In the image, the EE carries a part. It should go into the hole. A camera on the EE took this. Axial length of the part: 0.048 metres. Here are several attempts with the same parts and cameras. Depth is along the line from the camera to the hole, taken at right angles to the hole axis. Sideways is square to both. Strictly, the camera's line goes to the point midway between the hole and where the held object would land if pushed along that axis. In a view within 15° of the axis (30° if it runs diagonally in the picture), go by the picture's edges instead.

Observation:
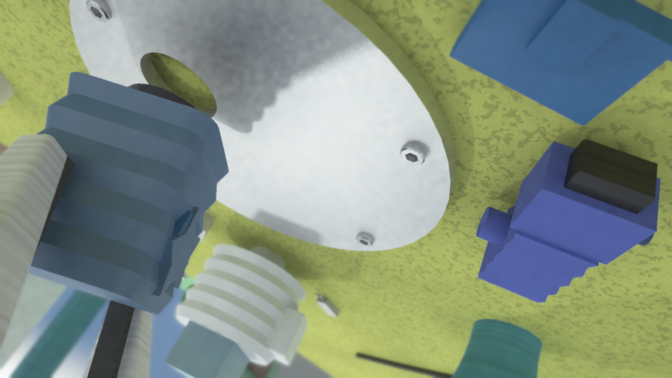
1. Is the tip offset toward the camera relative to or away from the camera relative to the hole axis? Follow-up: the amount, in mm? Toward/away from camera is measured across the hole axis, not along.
Toward, 1.4 mm

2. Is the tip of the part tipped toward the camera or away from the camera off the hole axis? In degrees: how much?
Toward, 0.9°
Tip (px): [167, 110]
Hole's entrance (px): [178, 88]

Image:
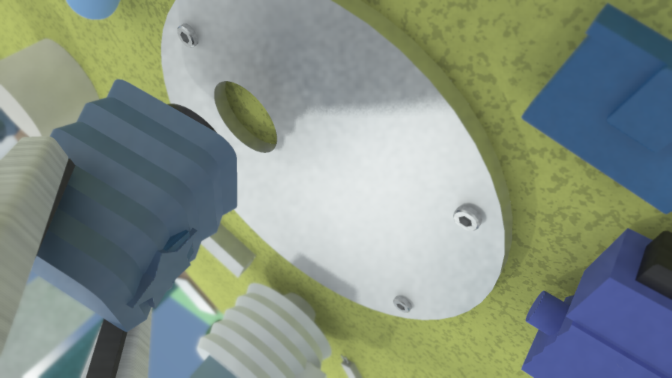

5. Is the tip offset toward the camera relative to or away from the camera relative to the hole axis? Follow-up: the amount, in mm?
Away, 5.4 mm

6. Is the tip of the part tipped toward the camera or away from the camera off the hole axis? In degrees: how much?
Away, 3.0°
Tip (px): [194, 135]
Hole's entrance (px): [244, 118]

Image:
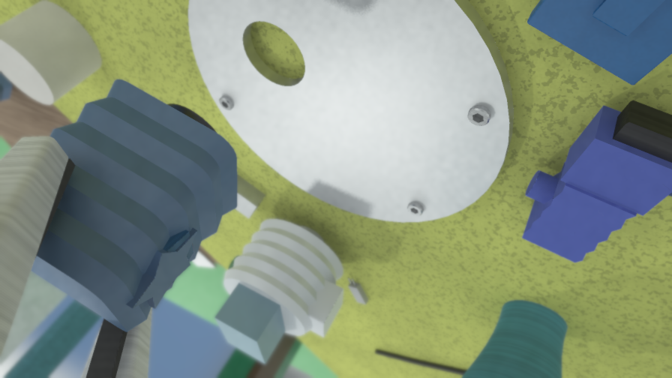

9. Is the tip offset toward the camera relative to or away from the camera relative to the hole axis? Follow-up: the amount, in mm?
0.0 mm

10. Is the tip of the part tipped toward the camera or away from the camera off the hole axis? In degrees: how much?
0.0°
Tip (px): [194, 135]
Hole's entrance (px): [273, 55]

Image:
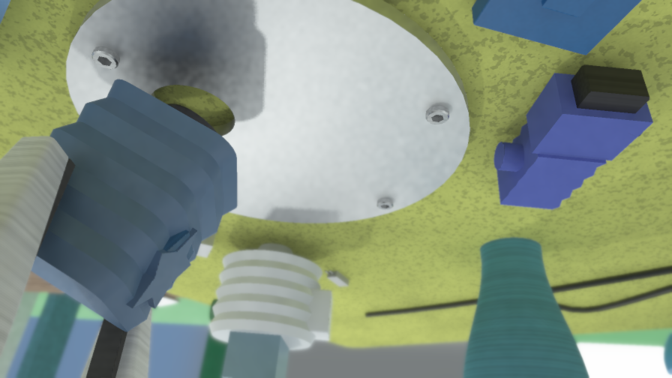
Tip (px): [194, 135]
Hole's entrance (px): [192, 113]

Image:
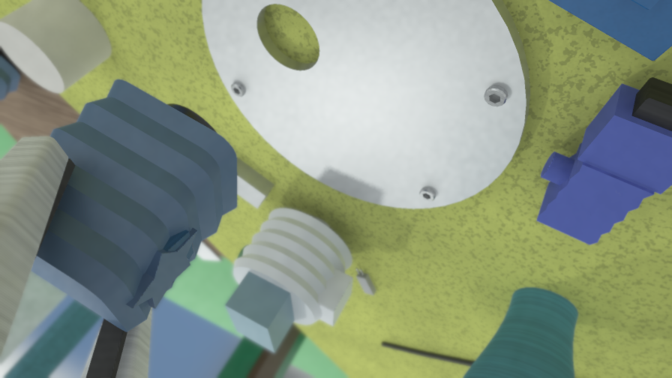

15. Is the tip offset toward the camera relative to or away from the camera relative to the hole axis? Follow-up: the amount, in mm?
Away, 3.6 mm

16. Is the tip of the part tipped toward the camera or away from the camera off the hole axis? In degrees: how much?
0.0°
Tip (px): [194, 135]
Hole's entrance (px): [287, 39]

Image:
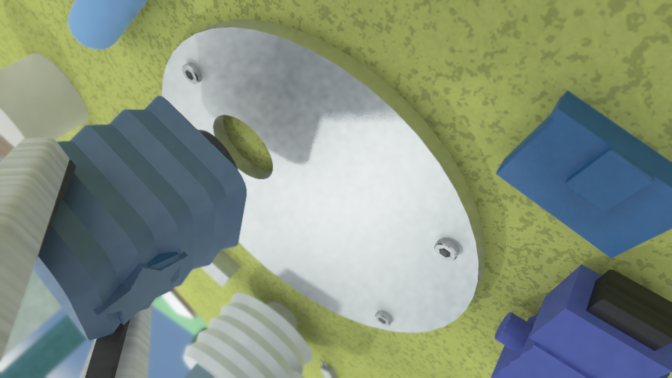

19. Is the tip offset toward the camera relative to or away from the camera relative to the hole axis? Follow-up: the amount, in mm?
Toward, 4.9 mm

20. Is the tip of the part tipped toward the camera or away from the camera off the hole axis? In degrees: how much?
Toward, 0.1°
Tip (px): [216, 165]
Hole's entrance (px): [242, 148]

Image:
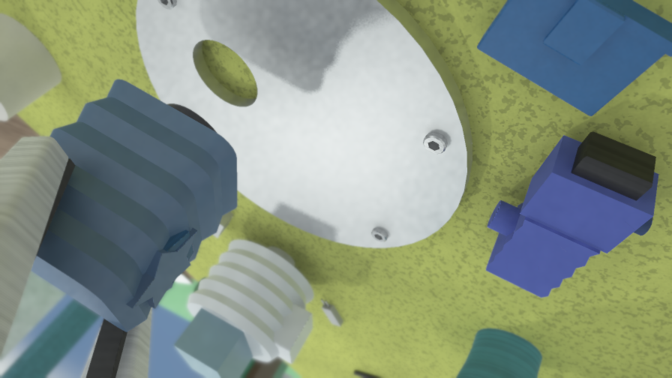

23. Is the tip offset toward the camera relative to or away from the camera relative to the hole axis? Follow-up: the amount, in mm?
Toward, 3.2 mm

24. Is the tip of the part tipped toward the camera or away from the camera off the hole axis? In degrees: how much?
Toward, 0.7°
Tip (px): [194, 135]
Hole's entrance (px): [224, 75]

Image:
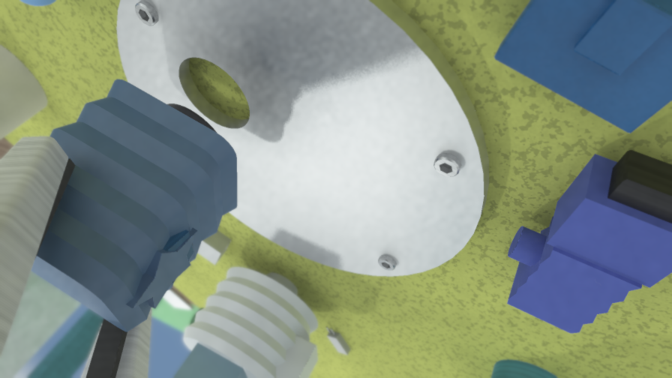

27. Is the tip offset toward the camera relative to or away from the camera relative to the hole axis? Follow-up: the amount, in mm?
Away, 3.9 mm

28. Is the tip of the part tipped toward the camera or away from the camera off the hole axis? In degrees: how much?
Toward, 1.8°
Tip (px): [194, 135]
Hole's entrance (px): [214, 95]
